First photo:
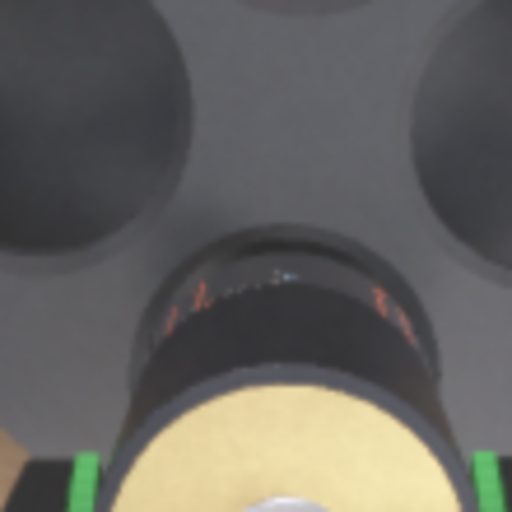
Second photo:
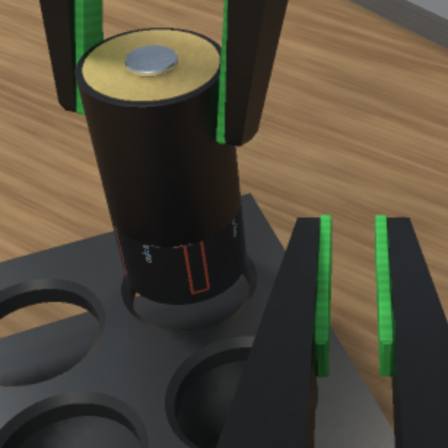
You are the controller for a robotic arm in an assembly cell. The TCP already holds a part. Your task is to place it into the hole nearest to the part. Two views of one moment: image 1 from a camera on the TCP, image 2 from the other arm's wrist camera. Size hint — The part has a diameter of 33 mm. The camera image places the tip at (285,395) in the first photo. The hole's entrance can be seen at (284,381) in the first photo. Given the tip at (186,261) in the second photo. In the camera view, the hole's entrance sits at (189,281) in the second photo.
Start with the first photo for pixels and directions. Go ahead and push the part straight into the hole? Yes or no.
Yes. It's lined up and straight, so push it straight in.
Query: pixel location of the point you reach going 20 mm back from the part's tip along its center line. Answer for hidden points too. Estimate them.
(285,438)
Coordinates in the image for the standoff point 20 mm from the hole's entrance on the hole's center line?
(285,421)
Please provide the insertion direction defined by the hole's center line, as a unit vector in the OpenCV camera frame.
[0.00, -0.31, 0.95]
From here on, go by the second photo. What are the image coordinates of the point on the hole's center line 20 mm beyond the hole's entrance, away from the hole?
(180,227)
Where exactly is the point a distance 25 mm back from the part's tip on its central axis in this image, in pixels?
(173,190)
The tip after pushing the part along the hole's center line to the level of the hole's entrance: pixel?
(189,281)
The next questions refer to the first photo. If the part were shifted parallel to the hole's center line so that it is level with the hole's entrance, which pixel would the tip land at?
(285,380)
